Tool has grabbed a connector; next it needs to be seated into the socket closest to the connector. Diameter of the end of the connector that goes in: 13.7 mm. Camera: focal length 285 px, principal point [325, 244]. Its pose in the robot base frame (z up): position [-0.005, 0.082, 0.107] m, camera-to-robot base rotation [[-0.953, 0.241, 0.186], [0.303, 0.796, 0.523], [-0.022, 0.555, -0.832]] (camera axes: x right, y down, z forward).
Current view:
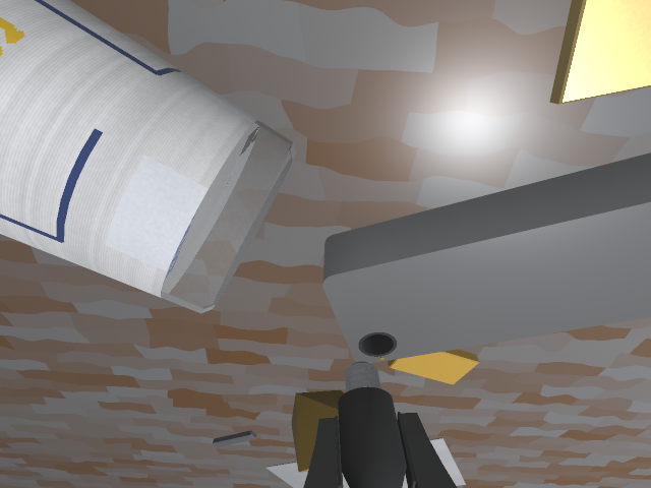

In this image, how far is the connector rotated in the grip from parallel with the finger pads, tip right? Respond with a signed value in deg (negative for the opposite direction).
0

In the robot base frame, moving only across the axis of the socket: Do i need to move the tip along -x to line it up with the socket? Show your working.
Move right ≈ 8.2 mm, along [-0.99, 0.15, 0.00]
Move to the far side ≈ -1.9 mm, along [0.15, 0.99, 0.00]
x: 8.2 × -0.99 + -1.9 × 0.15 = -8.4 mm
So: Yes

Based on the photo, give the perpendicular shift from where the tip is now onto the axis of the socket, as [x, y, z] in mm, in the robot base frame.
[-8.4, -0.7, 0.0]

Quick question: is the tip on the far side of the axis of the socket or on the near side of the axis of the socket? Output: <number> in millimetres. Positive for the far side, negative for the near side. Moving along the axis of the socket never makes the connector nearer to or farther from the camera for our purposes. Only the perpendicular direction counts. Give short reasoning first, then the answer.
Tip at [360, 368], socket at [377, 344]
Gap along the axis ≈ 9.3 mm
Pushed straight in, it lands at [359, 349]
Its miss has a component of 2.8 px to the far side
Scale that way ≈ 1.44 px/mm
Offset = 2.8 / 1.44 = 1.9 mm
So: 1.9

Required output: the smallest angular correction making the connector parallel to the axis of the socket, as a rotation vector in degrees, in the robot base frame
[0, 2, 0]

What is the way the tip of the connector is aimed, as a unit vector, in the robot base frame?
[0.04, 0.00, -1.00]

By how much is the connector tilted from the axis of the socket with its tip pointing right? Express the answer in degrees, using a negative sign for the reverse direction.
-2

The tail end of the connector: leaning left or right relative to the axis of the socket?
Right
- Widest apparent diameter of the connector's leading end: 23 px
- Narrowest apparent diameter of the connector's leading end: 14 px
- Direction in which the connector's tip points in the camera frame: [-0.01, -0.54, 0.84]
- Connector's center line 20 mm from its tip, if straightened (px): [365, 420]
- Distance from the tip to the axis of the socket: 8.4 mm
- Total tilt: 2°
